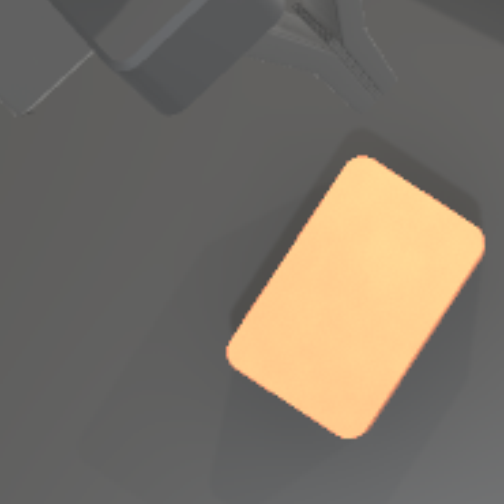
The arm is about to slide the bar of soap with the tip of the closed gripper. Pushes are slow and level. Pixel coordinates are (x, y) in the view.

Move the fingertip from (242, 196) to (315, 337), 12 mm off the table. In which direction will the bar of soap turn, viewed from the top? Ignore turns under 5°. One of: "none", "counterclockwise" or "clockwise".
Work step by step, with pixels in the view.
In the view, it goes mostly down.
The center of mass is at (358, 298).
The push's line passes left of the center of mass.
Pushing down, left of the center of mass, turns it counterclockwise.
Answer: counterclockwise
